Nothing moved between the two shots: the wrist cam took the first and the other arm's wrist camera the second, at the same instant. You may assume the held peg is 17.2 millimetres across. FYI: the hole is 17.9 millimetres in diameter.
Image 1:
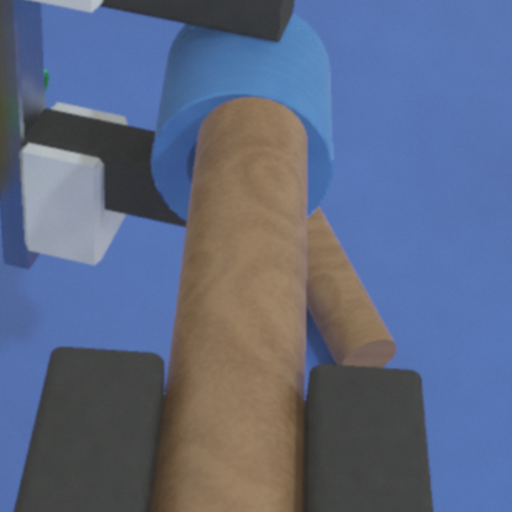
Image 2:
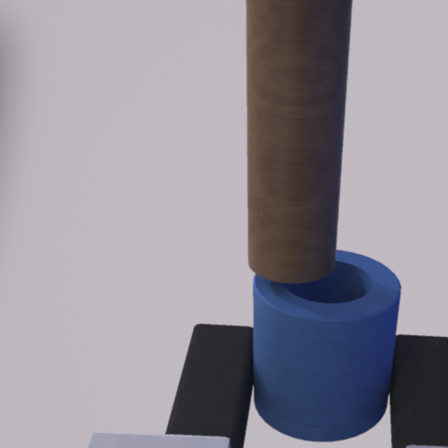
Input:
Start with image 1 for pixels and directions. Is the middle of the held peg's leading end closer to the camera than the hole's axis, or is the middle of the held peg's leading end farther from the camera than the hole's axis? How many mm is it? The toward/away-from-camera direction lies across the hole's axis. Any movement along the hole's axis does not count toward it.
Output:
7 mm closer

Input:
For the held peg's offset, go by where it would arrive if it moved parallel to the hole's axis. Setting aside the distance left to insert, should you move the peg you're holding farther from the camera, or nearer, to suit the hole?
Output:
Farther

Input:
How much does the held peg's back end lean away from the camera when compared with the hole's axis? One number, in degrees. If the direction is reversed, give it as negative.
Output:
0

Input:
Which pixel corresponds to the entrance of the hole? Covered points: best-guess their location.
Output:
[242, 169]

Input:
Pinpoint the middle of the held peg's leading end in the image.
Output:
[252, 143]

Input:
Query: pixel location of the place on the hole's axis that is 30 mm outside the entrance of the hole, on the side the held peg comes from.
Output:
[233, 294]

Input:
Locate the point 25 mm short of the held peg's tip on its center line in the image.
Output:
[245, 246]

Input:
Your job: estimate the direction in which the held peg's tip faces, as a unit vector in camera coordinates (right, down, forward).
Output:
[0.02, -0.65, 0.76]

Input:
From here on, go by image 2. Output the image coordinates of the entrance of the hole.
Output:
[327, 280]

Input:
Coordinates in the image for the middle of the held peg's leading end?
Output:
[291, 261]

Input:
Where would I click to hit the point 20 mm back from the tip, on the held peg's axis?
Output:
[294, 165]

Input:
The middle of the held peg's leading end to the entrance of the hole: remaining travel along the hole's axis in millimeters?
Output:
3 mm

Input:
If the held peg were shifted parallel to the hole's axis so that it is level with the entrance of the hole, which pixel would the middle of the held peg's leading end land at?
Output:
[291, 275]

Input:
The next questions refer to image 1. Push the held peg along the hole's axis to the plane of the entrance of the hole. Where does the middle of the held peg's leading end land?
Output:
[253, 132]

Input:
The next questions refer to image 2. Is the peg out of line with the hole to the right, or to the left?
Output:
left

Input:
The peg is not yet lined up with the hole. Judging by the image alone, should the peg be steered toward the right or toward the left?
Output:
Toward the right
